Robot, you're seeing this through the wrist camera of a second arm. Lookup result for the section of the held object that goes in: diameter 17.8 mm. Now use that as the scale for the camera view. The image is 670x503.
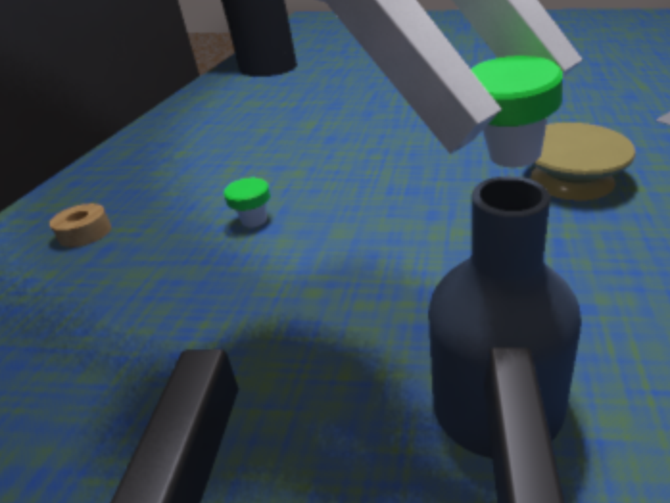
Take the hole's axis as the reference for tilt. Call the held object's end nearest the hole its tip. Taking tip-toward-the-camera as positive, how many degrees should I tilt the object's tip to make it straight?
5 degrees
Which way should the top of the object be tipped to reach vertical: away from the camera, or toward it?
away
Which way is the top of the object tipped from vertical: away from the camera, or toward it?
toward
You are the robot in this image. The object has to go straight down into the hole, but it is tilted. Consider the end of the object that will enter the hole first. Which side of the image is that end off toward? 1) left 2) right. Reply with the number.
2
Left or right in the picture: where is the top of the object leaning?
Left
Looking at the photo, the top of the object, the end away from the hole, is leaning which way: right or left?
left
